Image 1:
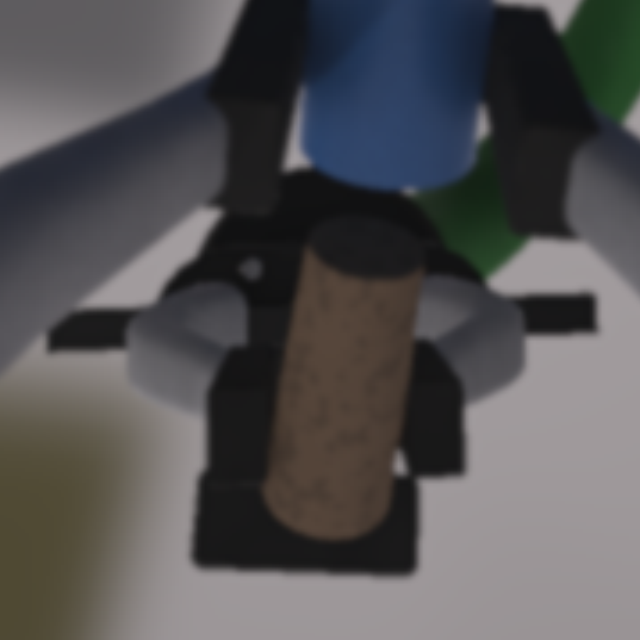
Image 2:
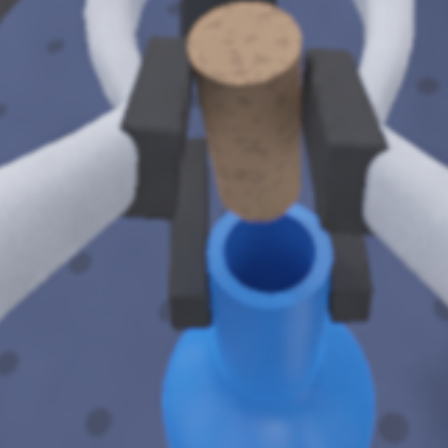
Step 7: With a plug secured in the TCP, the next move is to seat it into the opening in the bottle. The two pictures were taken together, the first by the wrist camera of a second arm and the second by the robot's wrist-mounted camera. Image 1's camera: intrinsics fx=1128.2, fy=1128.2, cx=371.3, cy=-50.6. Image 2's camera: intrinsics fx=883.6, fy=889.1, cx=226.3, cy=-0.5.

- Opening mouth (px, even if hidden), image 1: x=386, y=146
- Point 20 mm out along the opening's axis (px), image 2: x=269, y=185
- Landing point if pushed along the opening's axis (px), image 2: x=259, y=220
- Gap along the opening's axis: 10.9 mm
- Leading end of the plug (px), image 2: x=259, y=186
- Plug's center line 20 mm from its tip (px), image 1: x=344, y=380
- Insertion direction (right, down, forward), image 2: [0.03, 0.74, 0.68]
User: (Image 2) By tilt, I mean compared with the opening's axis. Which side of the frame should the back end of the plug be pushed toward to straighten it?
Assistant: Right
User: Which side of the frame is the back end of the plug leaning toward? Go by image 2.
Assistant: Left
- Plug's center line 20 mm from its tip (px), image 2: x=252, y=114
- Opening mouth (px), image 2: x=269, y=250
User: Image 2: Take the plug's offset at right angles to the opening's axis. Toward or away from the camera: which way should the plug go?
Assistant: Toward the camera
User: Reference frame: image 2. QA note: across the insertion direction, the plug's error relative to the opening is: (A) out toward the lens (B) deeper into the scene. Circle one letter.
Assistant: B
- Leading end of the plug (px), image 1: x=366, y=247
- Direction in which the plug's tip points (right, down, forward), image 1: [0.15, -0.95, -0.28]
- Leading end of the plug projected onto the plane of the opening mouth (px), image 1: x=374, y=168
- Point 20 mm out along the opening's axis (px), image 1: x=372, y=281
